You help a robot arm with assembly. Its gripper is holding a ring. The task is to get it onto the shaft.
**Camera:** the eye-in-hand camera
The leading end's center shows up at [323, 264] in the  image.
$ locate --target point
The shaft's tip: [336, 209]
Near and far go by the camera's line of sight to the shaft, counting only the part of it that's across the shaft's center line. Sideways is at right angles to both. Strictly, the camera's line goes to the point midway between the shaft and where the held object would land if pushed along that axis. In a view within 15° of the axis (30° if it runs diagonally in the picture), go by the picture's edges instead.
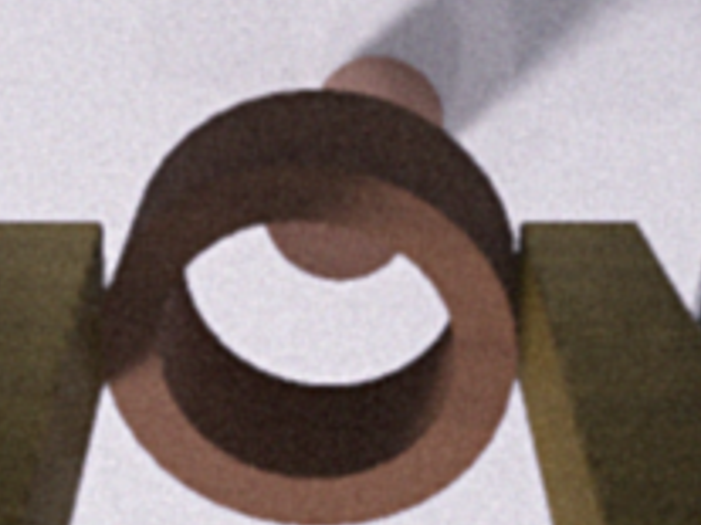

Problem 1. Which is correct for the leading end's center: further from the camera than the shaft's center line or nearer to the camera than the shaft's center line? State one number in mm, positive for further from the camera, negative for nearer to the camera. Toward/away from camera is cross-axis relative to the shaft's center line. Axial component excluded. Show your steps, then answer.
Leading end at [323, 264], shaft at [336, 209]
Gap along the axis ≈ 5.5 mm
Pushed straight on, it lands at [334, 238]
Its miss has a component of 27.1 px further from the camera
Scale that way ≈ 14.28 px/mm
Offset = 27.1 / 14.28 = 1.9 mm
Answer: 1.9

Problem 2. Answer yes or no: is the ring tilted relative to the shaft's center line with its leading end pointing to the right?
no

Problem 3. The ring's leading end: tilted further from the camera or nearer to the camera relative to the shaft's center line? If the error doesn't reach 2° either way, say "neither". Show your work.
Leading end at [323, 264]
10 mm back along its center line: [308, 343]
If it were straight, that would be at [299, 318]
The difference has a component of 20.6 px further from the camera
At about 15.55 px/mm, that's 20.6 / 15.55 = 1.3 mm
Its tail end leans asin(1.3 / 10) = 7° that way, so its leading end points nearer to the camera
Answer: nearer
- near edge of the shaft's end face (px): [367, 142]
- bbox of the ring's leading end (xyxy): [130, 85, 518, 429]
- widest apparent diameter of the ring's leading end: 389 px
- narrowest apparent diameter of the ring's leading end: 340 px
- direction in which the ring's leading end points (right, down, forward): [0.09, -0.45, 0.89]
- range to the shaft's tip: 14.2 cm
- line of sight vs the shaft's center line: 19°
